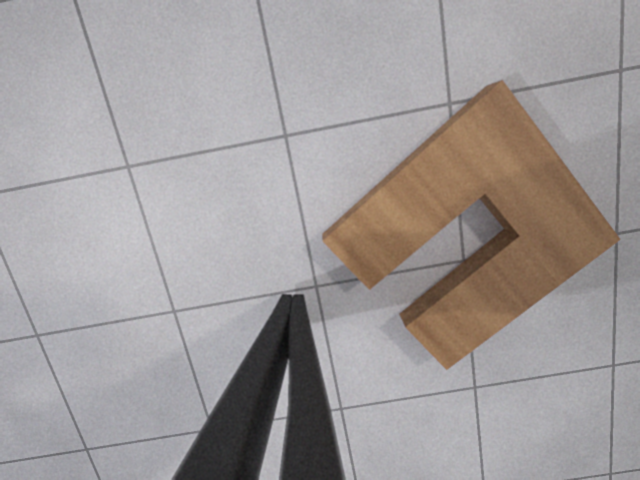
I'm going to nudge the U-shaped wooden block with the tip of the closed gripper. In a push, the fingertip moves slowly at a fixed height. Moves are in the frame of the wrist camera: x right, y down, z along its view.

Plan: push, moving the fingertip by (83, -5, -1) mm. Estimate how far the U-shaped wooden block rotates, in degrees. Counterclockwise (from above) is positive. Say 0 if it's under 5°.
36

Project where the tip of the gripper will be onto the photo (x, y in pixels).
(507, 301)

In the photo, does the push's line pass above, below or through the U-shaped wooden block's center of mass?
Below it
